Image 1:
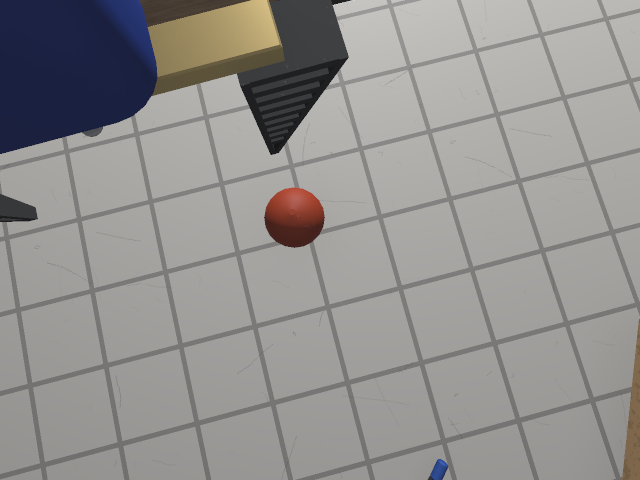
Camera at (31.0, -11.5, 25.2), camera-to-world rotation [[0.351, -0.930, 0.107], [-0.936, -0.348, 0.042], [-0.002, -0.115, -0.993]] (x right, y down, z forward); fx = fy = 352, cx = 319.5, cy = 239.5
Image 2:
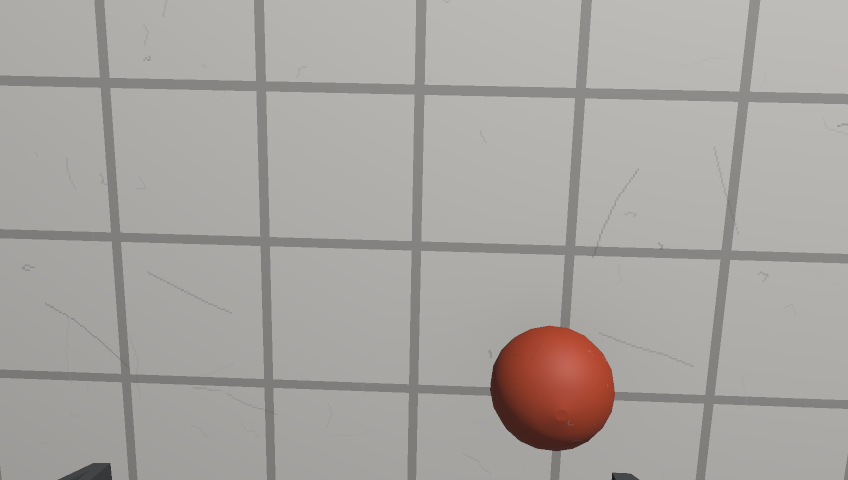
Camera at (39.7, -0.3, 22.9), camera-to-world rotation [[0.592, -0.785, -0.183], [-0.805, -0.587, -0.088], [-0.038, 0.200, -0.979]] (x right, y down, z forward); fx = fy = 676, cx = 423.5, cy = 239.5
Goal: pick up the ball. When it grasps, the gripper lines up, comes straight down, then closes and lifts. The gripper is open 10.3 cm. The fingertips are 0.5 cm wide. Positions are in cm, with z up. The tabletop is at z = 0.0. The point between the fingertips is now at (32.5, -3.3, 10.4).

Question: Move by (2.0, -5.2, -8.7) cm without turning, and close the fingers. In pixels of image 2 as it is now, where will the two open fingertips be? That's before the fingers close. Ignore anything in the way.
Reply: (400, 378) and (713, 382)

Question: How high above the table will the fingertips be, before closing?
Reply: 1.7 cm

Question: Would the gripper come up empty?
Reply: No.
